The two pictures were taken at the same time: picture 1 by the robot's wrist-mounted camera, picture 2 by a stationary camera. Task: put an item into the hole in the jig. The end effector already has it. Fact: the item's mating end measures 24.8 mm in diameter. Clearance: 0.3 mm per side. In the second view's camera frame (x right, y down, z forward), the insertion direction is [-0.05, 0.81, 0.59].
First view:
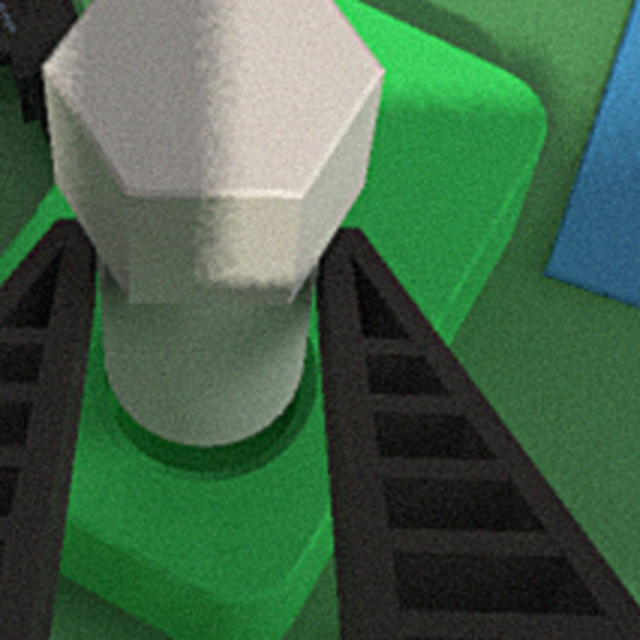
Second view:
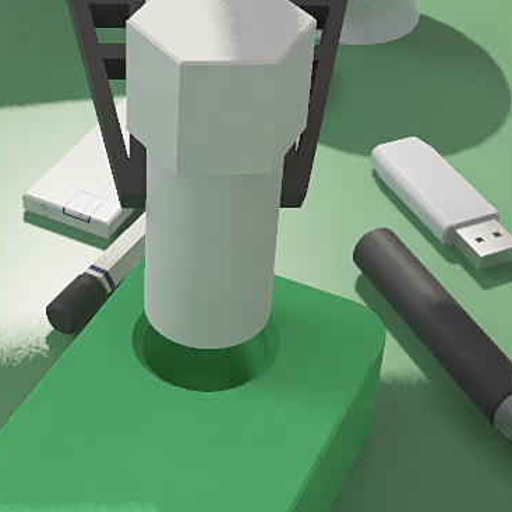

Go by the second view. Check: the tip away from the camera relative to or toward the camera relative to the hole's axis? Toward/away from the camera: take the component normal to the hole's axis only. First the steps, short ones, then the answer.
The second view: tip at (207, 305), hole at (205, 338)
The first view: tip at (204, 353), hole at (203, 373)
Let g be the gap along the axis, d the offset away from the second view's camera, and s the offset to the right in the second view
s ≈ -0.1 mm
In the second view it looks 6.6 mm out along the axis: 0.73 g + 0.68 d = 6.6
In the first view it looks 2.6 mm out along the axis: 0.41 g - 0.91 d + 0.08 s = 2.6
Solving: g = 8.2 mm, d = 0.9 mm
So: away

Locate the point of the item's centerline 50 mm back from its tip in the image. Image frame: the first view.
(211, 144)

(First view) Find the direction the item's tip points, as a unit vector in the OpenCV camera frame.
[-0.03, 0.50, 0.87]

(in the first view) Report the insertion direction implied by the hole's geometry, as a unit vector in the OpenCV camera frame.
[-0.03, 0.50, 0.87]

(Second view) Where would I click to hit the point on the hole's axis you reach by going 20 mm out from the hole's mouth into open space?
(210, 261)

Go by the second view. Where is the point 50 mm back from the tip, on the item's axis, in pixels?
(218, 90)

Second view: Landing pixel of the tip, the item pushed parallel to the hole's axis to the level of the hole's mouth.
(205, 335)

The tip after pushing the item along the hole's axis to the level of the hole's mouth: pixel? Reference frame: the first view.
(203, 379)
